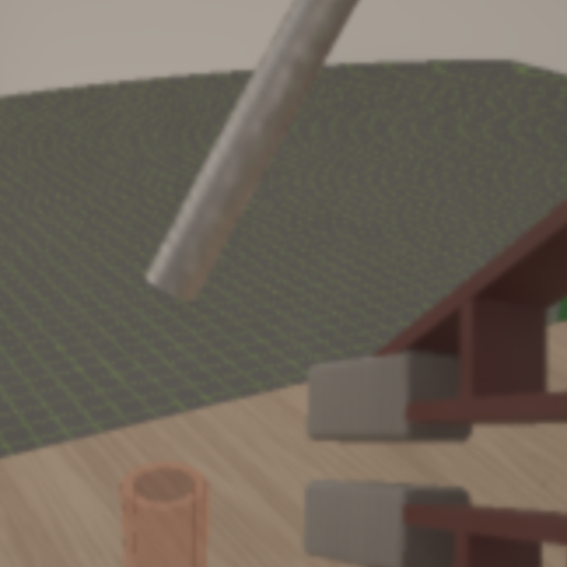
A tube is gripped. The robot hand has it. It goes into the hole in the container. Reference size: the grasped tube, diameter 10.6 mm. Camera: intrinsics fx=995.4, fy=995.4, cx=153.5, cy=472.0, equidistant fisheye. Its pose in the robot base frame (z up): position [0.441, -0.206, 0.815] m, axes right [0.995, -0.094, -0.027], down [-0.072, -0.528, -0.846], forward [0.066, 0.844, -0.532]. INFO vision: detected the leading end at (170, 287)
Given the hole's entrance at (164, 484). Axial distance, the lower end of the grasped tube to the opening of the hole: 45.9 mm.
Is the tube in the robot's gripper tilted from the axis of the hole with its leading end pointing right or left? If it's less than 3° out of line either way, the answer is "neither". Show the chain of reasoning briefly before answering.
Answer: Leading end at (170, 287)
50 mm back along its center line: (294, 58)
If it were straight, that would be at (164, 28)
The difference has a component of 131.9 px right
At about 5.56 px/mm, that's 131.9 / 5.56 = 23.7 mm
Its tail end leans asin(23.7 / 50) = 28° that way, so its leading end points left
Final answer: left

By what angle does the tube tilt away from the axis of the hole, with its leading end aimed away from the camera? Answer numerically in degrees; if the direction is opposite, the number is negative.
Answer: -7

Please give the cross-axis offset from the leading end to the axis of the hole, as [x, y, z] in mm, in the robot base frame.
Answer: [-2.0, 1.4, 0.0]

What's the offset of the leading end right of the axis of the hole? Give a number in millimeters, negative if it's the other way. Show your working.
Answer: Leading end at (170, 287), hole at (164, 484)
Gap along the axis ≈ 45.9 mm
Pushed straight in, it lands at (174, 487)
Its miss has a component of 10.0 px right
Scale that way ≈ 4.63 px/mm
Offset = 10.0 / 4.63 = 2.2 mm
Final answer: 2.2

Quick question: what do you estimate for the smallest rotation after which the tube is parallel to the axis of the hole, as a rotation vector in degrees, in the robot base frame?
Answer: [3, -29, 0]

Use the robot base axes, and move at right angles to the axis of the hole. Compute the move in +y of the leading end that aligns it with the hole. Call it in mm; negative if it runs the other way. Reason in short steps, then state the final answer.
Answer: Move right ≈ -2.2 mm, along [1.00, -0.09, 0.00]
Move away from the camera ≈ 1.2 mm, along [0.09, 1.00, 0.00]
y: -2.2 × -0.09 + 1.2 × 1.0 = 1.4 mm
Final answer: 1.4

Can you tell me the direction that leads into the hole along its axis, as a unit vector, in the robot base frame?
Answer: [0.00, 0.00, -1.00]

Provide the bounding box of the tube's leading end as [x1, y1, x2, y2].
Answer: [145, 273, 194, 301]

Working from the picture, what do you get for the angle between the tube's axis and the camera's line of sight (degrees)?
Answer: 77°

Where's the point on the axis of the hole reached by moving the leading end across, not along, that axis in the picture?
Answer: (159, 285)
